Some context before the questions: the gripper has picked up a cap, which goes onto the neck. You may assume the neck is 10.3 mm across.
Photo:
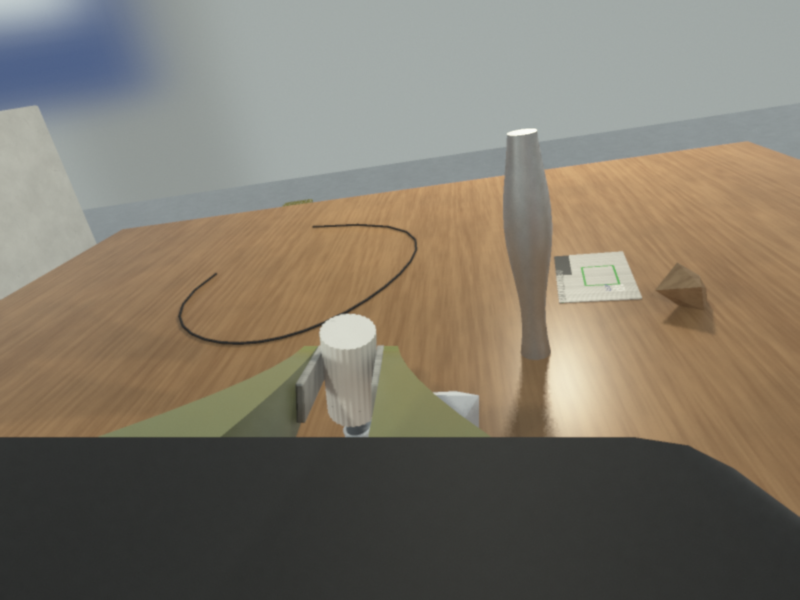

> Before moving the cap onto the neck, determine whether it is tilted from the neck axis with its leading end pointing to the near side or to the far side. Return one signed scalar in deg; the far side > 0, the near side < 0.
+12
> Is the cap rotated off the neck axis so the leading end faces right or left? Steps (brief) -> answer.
Leading end at (353, 407)
30 mm back along its center line: (348, 335)
If it were straight, that would be at (324, 330)
The difference has a component of 20.3 px right
At about 3.45 px/mm, that's 20.3 / 3.45 = 5.9 mm
Its rear end leans asin(5.9 / 30) = 11° that way, so its leading end points left
Final answer: left
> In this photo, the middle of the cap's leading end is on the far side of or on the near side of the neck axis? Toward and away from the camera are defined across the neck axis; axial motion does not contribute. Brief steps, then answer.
Leading end at (353, 407), neck at (358, 426)
Gap along the axis ≈ 5.9 mm
Pushed straight on, it lands at (358, 421)
Its miss has a component of 4.7 px to the far side
Scale that way ≈ 1.95 px/mm
Offset = 4.7 / 1.95 = 2.4 mm
Final answer: far side
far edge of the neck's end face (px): (355, 416)
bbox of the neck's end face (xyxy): [343, 415, 373, 437]
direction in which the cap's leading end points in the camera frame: [0.00, 0.81, 0.59]
